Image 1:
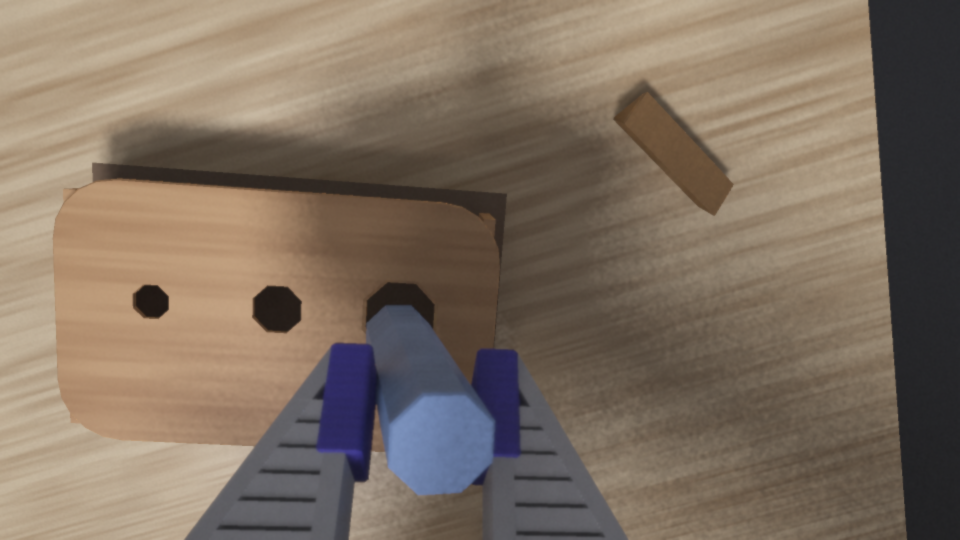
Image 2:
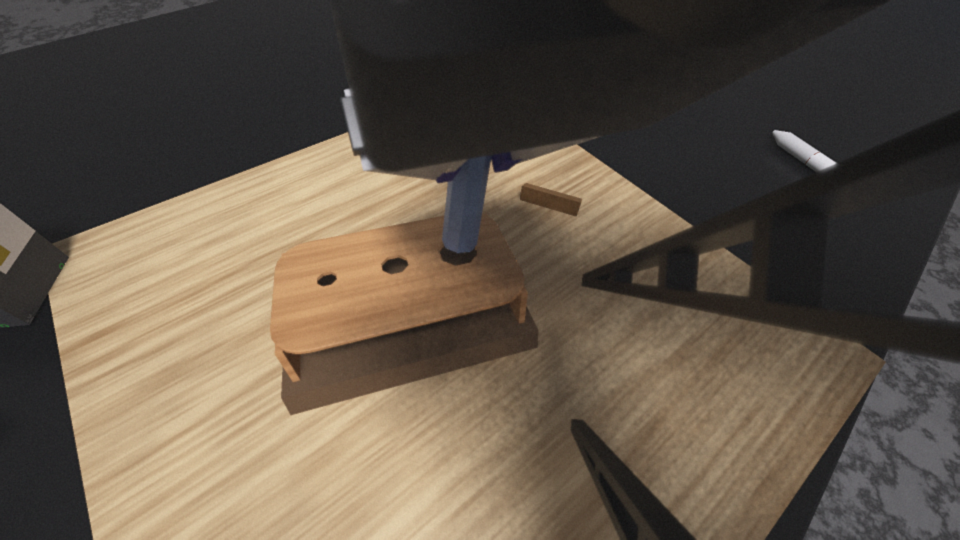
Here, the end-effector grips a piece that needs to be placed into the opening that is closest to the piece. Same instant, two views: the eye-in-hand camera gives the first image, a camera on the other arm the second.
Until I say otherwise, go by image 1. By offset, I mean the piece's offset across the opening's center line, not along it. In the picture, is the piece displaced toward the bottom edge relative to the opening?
Yes

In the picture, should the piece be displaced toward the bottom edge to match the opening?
No

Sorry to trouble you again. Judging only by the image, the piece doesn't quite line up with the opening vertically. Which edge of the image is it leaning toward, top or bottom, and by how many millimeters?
Bottom, 2.9 mm

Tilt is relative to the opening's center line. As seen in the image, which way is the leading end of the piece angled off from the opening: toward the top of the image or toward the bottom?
bottom

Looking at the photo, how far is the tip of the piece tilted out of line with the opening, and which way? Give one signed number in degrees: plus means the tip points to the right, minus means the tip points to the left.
-10°

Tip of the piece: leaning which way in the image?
Left
